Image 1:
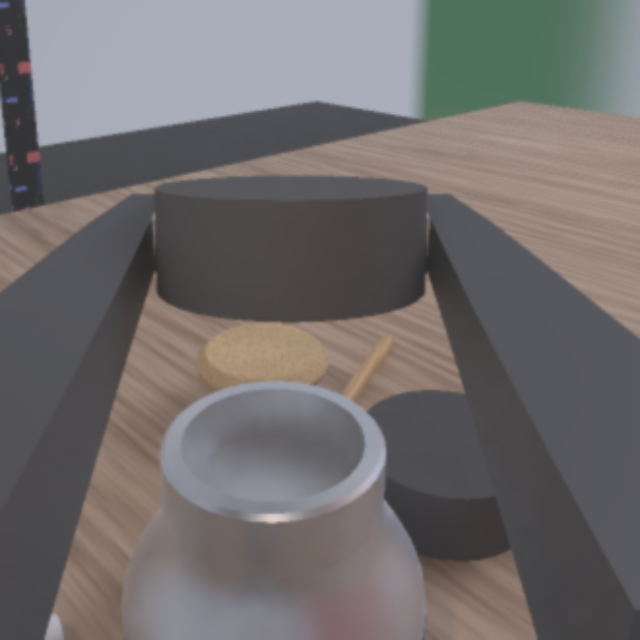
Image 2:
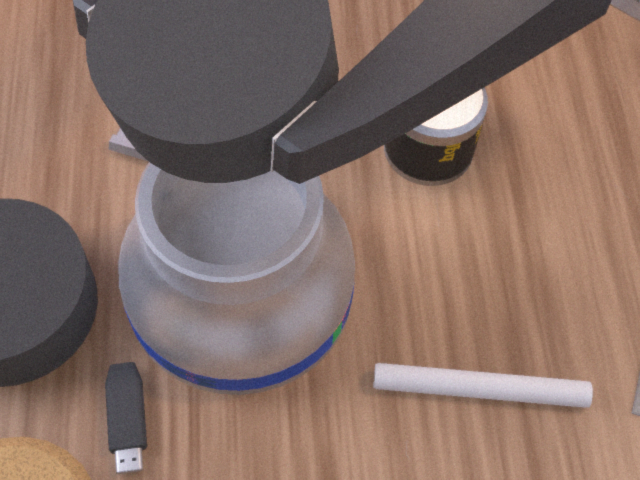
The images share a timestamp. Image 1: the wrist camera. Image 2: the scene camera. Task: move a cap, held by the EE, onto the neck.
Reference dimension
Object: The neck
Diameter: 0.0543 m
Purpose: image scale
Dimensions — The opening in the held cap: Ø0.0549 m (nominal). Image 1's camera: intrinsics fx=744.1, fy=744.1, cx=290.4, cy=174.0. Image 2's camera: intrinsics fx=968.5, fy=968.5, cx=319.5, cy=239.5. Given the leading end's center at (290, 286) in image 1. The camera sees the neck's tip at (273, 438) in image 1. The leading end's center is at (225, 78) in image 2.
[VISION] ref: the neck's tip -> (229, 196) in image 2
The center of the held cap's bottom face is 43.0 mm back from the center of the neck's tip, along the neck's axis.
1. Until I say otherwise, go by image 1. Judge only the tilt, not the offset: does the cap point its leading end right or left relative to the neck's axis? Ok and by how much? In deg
0 degrees

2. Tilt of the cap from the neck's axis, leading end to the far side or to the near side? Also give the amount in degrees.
near side, 11 degrees

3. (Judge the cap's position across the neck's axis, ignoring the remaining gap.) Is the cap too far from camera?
No

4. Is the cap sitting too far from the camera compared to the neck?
No

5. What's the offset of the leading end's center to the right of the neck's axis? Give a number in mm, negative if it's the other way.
+4.2

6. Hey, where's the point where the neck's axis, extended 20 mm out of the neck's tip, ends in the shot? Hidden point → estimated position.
(272, 364)

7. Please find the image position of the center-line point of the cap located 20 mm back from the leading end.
(290, 194)

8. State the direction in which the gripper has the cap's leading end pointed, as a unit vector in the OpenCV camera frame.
[0.00, 1.00, 0.08]

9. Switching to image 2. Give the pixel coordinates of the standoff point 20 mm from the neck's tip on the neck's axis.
(224, 157)

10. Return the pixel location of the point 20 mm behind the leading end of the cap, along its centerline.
(209, 36)

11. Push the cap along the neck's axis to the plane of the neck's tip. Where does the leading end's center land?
(234, 171)

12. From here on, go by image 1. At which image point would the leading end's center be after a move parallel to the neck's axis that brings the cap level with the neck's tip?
(291, 457)
